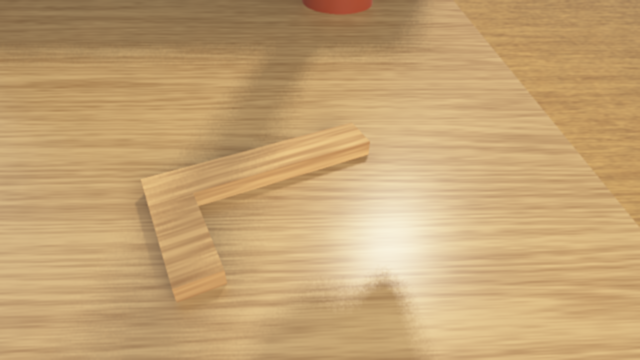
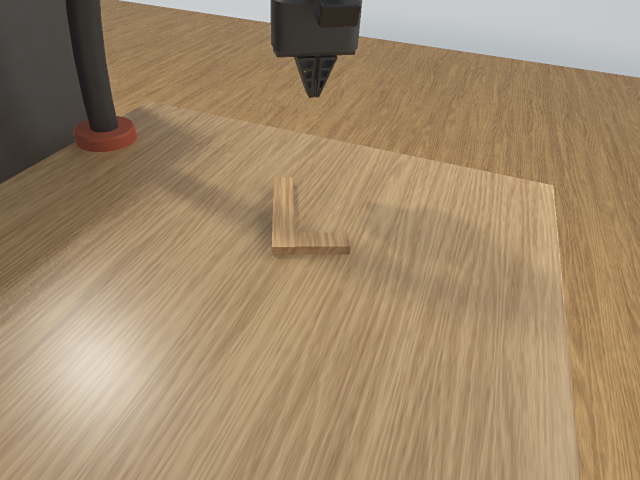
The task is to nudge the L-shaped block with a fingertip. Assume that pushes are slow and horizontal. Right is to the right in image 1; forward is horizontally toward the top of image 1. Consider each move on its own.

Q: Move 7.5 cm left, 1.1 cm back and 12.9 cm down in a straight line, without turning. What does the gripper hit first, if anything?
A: The L-shaped block

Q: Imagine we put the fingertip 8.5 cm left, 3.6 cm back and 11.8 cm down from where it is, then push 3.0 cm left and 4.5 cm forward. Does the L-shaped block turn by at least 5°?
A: Yes.

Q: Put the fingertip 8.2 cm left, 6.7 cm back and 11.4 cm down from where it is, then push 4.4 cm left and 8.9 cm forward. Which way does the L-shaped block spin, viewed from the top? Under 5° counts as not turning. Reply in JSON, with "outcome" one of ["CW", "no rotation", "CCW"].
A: {"outcome": "CCW"}

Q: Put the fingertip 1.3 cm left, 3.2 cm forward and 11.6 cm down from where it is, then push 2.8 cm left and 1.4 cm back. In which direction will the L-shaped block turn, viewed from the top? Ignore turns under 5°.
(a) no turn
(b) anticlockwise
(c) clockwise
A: a

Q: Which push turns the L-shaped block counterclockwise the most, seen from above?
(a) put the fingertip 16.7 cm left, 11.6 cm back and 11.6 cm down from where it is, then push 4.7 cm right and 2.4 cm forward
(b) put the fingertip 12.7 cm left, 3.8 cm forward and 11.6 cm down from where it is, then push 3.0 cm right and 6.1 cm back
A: (a)

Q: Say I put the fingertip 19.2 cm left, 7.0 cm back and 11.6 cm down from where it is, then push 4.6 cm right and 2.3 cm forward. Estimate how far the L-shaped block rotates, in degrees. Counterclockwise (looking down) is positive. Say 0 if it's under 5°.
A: 0

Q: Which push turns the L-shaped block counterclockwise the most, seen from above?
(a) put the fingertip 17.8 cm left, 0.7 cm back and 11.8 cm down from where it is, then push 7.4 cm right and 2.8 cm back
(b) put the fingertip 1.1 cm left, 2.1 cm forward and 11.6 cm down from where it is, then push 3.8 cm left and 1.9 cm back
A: (a)
